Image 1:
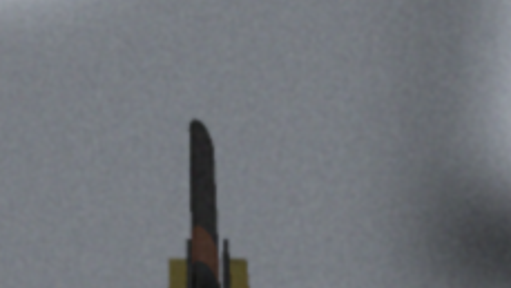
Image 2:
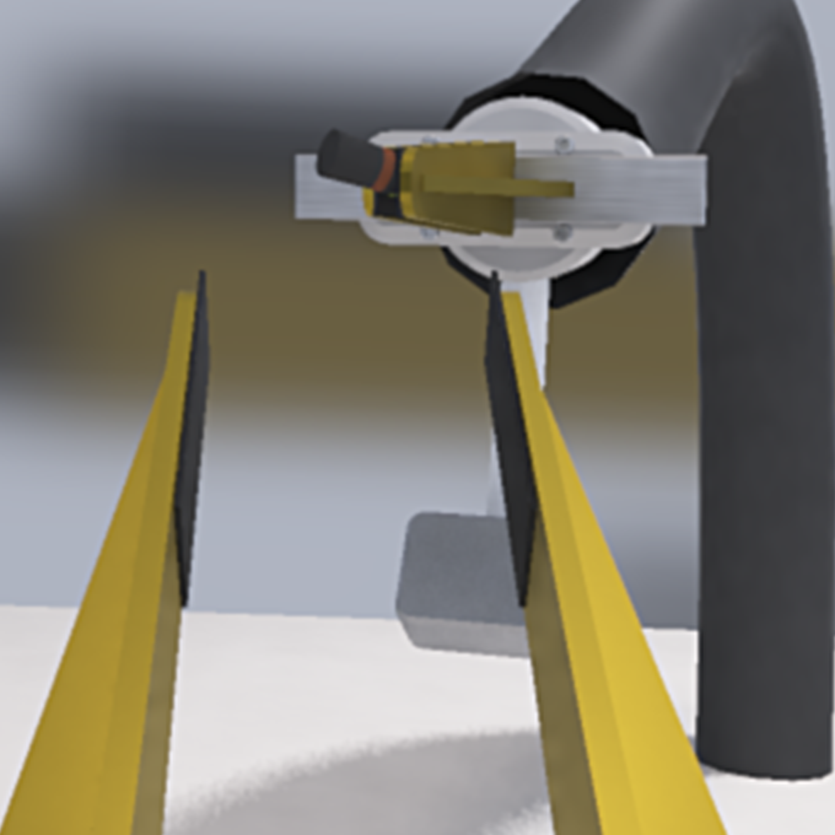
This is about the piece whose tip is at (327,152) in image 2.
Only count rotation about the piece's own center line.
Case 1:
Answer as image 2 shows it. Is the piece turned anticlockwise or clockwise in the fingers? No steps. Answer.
Clockwise
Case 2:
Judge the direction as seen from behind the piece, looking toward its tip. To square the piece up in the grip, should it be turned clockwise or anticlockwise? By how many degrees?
Clockwise, 17.5 degrees
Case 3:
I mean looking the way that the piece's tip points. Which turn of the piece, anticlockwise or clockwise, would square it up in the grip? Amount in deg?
Clockwise, 17.5 degrees
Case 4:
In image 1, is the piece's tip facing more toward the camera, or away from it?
Away
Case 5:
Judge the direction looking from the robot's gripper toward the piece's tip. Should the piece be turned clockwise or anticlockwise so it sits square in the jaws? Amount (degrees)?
Clockwise, 17.5 degrees
